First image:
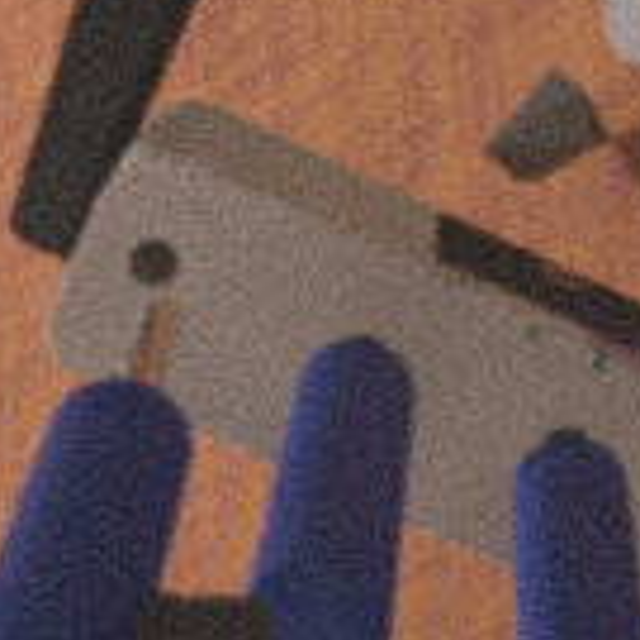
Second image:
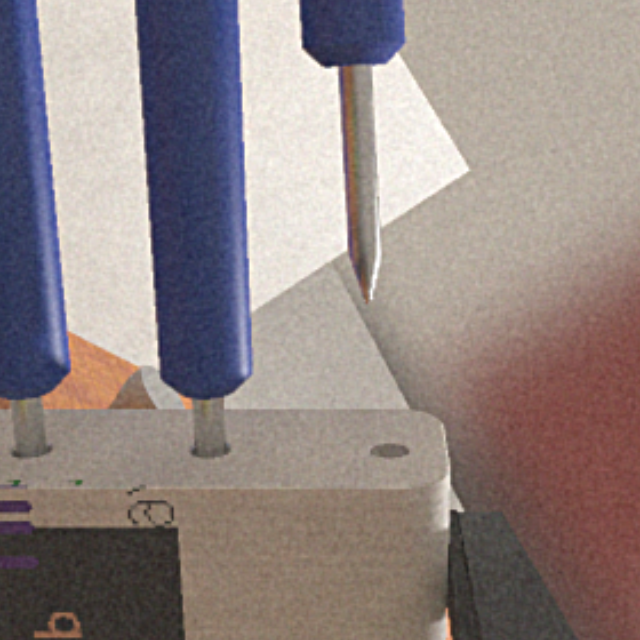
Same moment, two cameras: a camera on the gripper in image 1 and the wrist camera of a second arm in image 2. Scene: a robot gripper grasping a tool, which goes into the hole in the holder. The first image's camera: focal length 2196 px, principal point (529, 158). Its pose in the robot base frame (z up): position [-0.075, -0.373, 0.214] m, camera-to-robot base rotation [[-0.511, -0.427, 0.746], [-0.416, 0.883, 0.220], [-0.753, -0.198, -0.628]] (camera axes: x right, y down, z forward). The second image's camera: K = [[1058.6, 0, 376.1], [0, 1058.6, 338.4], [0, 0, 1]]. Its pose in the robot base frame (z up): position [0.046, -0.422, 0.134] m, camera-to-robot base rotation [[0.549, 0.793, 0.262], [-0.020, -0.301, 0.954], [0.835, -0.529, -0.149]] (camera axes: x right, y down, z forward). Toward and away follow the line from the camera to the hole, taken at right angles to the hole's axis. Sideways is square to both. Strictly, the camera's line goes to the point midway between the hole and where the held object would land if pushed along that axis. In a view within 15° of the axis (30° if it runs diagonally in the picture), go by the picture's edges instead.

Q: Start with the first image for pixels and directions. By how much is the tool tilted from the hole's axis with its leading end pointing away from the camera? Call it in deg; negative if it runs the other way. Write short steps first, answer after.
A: Leading end at (168, 294)
50 mm back along its center line: (64, 613)
If it were straight, that would be at (52, 543)
The difference has a component of 60.9 px further from the camera
At about 14.81 px/mm, that's 60.9 / 14.81 = 4.1 mm
Its tail end leans asin(4.1 / 50) = 5° that way, so its leading end points nearer to the camera
So: -5

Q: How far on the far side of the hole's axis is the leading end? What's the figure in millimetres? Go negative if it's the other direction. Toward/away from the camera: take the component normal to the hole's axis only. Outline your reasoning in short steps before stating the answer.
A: The first image: leading end at (168, 294), hole at (152, 264)
The second image: leading end at (367, 303), hole at (389, 449)
Let g be the gap along the axis, d the offset away from the first image's camera, and s the offset to the right in the first image
s ≈ 2.4 mm
In the first image it looks 1.6 mm out along the axis: 0.33 g + 0.94 d - 0.02 s = 1.6
In the second image it looks 15.9 mm out along the axis: 0.92 g + 0.4 d + 0.01 s = 15.9
Solving: g = 19.5 mm, d = -5.1 mm
So: -5.1

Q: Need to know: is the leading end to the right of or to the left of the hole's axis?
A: right
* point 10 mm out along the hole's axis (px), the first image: (135, 298)
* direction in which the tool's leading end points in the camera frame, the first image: [-0.02, -0.34, 0.94]
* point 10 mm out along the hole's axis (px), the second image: (389, 370)
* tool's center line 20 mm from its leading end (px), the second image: (357, 117)
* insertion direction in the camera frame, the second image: [0.00, 0.95, 0.30]
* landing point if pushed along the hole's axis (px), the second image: (368, 466)
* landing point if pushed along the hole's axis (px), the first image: (199, 228)
